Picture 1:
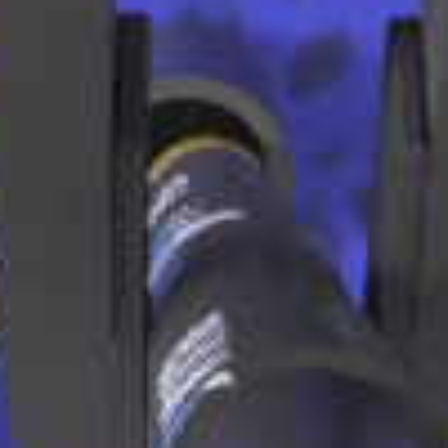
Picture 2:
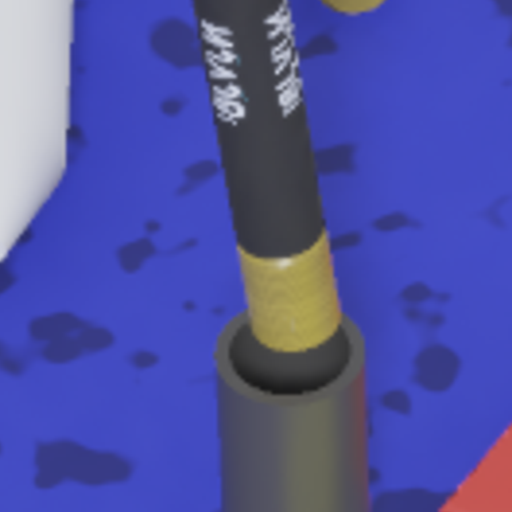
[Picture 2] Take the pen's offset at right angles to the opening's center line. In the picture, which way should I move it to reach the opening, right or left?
left
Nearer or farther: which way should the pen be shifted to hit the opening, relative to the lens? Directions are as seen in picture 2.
Nearer
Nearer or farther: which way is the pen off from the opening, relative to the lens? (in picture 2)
Farther
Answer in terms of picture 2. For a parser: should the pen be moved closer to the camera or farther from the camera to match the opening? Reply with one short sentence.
It should be moved closer to the camera.
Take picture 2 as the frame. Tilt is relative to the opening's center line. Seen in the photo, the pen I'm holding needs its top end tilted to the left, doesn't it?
No
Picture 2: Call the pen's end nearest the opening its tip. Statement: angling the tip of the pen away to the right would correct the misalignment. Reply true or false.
false
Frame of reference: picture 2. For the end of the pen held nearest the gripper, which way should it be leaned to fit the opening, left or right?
right
